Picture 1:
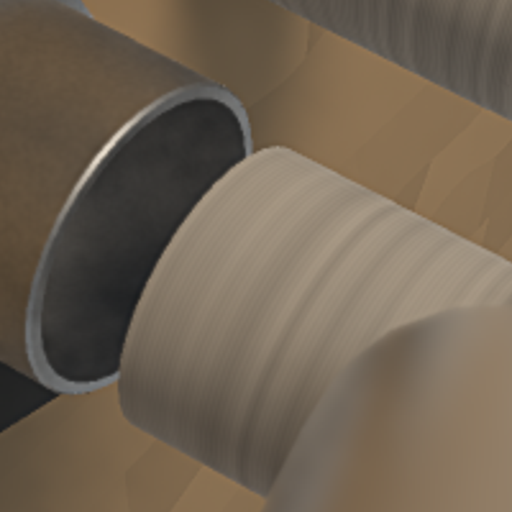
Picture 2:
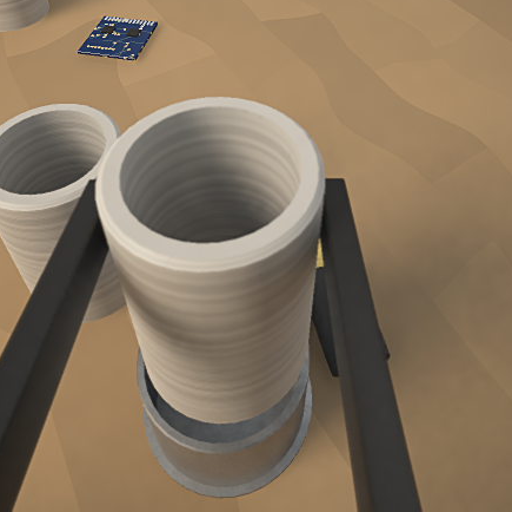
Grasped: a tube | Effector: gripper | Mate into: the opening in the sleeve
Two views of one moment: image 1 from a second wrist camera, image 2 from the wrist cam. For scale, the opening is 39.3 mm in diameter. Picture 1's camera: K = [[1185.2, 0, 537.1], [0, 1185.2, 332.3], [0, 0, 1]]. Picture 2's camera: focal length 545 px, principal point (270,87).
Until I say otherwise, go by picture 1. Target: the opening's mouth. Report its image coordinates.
(152,243)

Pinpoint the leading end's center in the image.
(219,289)

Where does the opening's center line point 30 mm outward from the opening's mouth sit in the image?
(358,354)

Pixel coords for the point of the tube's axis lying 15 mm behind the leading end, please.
(323,344)

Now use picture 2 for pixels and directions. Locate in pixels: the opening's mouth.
(223,353)

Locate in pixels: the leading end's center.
(226,333)

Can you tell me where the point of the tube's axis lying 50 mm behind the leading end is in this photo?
(214,196)

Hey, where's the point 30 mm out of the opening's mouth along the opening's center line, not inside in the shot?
(216,290)

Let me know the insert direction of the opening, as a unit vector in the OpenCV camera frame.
[-0.01, 0.76, 0.65]

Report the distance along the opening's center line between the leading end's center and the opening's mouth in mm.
10.3 mm

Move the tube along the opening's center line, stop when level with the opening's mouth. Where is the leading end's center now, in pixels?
(228,352)

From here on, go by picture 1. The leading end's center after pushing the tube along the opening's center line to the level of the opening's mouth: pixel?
(150,251)

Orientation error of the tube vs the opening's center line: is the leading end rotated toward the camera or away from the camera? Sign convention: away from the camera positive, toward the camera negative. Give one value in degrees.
-1

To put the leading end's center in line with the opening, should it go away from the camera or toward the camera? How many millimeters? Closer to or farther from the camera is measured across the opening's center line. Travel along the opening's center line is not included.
toward, 0.6 mm

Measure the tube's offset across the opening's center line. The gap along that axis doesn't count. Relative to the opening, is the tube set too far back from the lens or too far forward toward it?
Too far back from the lens, 0.6 mm.
